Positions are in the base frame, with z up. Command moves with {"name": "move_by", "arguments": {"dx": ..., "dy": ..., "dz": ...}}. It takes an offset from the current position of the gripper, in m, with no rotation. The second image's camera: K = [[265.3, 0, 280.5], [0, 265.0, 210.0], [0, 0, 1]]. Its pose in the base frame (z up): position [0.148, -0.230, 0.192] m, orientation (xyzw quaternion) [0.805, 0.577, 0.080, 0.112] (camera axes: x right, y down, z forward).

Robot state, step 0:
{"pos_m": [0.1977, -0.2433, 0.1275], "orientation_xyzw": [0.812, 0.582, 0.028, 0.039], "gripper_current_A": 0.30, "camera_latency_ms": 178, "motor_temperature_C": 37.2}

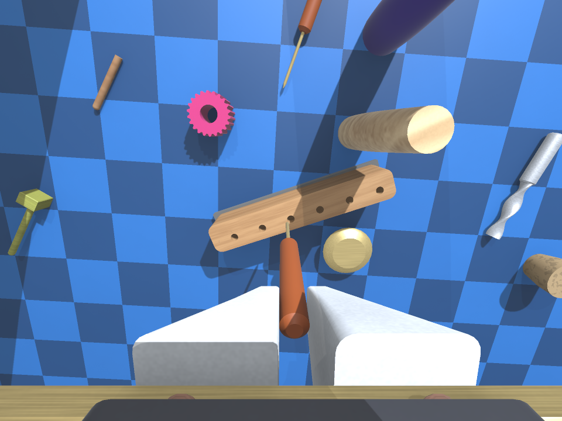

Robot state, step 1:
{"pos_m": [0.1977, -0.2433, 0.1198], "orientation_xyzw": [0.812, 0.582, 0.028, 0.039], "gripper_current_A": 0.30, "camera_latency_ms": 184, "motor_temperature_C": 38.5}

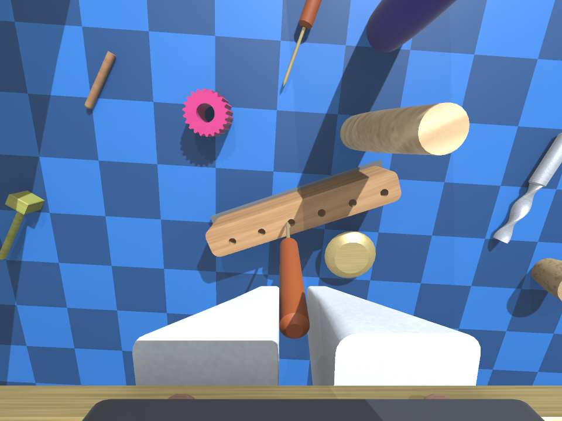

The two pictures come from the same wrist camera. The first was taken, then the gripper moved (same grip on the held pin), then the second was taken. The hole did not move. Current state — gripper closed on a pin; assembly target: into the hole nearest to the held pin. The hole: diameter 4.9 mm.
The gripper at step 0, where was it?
[0.1977, -0.2433, 0.1275]
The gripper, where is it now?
[0.1977, -0.2433, 0.1198]
